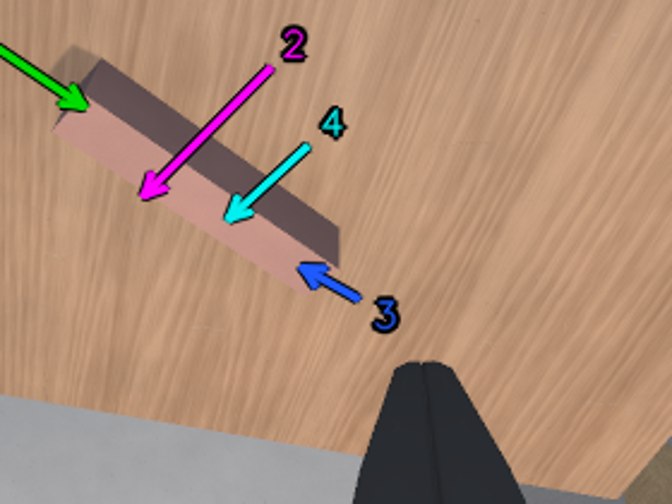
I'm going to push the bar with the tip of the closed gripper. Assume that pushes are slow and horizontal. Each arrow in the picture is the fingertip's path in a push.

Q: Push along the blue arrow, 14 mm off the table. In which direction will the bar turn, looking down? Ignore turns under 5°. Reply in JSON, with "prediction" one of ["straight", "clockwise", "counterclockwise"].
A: {"prediction": "straight"}
